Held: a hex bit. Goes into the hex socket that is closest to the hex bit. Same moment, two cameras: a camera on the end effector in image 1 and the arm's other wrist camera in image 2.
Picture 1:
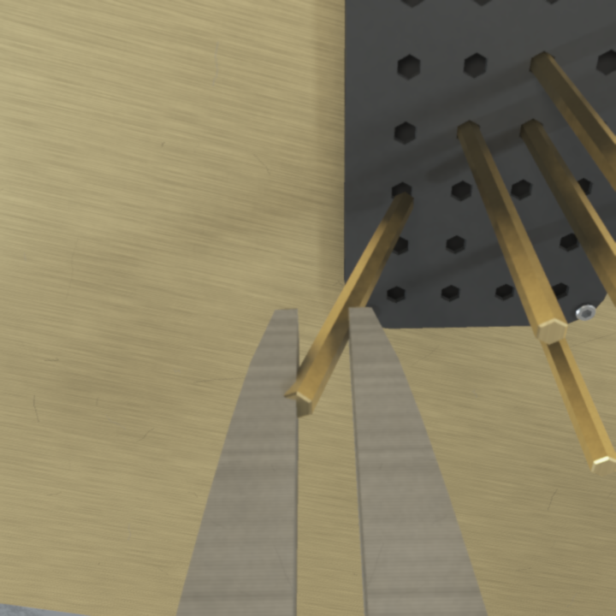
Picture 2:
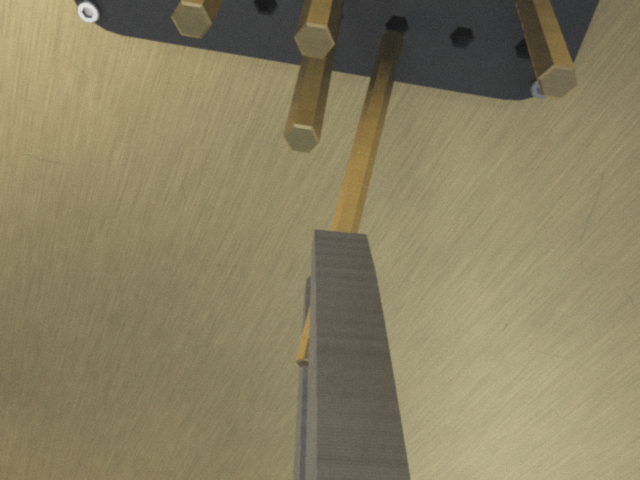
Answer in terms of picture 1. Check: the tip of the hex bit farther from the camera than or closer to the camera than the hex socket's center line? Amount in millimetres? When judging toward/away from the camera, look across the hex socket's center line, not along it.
1 mm closer
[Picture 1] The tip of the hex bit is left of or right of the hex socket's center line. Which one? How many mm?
0 mm
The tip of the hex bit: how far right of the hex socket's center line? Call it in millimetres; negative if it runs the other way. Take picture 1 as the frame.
0
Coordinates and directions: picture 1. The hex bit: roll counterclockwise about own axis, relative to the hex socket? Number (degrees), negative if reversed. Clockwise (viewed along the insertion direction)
0
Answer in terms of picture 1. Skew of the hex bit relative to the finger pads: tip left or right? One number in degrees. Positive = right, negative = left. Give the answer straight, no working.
17
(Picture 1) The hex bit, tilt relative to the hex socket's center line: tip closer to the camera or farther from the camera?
Farther
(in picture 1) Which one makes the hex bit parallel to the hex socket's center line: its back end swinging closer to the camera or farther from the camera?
Farther
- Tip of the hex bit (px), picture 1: (404, 201)
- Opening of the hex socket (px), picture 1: (402, 192)
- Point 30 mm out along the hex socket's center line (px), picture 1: (415, 256)
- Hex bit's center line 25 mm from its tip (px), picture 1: (382, 244)
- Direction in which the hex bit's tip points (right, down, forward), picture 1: [0.30, -0.50, 0.81]
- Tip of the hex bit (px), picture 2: (393, 37)
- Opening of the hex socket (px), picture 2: (396, 26)
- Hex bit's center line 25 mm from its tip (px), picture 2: (373, 115)
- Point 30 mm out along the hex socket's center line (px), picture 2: (395, 87)
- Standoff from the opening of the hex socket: 6 mm
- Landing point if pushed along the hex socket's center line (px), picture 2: (393, 26)
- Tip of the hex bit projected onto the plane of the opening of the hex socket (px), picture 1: (402, 189)
